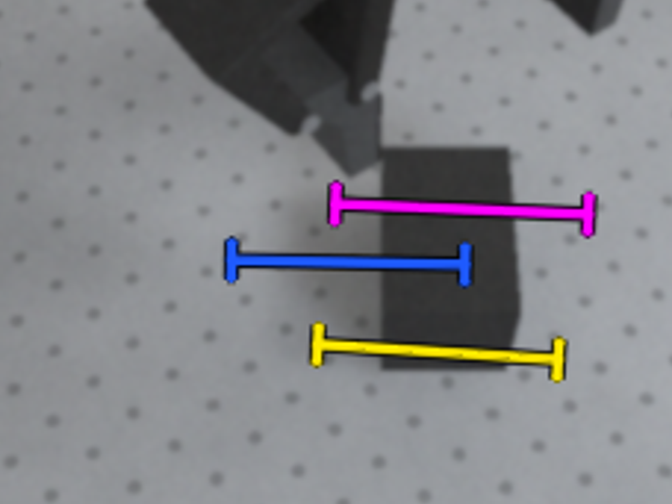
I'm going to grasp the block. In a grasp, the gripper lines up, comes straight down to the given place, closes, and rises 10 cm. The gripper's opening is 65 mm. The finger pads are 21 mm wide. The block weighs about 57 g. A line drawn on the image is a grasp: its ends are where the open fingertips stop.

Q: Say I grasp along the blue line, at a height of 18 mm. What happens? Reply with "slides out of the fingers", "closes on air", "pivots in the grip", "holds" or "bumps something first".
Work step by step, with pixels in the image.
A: Open fingertips: [231, 260] and [465, 264]
Way in: a finger hits the block at [469, 201].
Answer: bumps something first
